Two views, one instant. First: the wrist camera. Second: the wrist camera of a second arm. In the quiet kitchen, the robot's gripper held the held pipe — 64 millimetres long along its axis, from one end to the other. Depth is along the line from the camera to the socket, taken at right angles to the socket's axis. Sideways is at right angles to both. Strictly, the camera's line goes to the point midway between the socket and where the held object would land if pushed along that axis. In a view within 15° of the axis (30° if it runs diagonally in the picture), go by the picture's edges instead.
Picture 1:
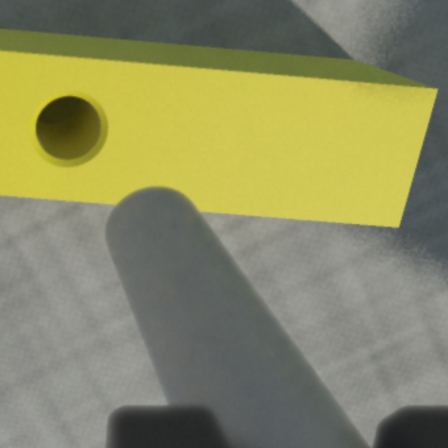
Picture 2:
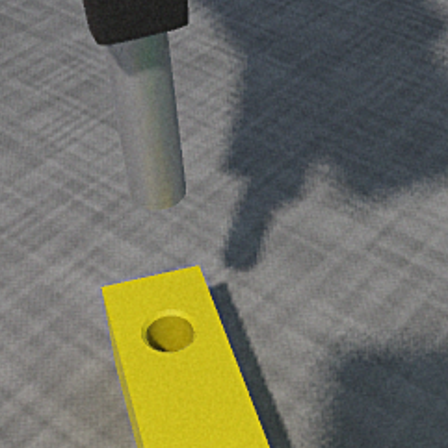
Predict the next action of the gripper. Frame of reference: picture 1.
Shift the held pipe 3.1 mm left and 2.0 mm towards the camera. Then guide it straight in.
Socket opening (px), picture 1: (68, 129)
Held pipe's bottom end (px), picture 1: (153, 231)
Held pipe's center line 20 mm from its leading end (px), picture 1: (206, 329)
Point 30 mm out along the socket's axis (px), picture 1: (99, 191)
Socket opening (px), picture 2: (169, 330)
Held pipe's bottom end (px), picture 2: (158, 191)
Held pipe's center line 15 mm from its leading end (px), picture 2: (148, 123)
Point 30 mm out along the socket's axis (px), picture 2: (158, 228)
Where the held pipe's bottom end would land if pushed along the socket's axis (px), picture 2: (174, 343)
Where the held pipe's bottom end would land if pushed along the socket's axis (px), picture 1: (92, 131)
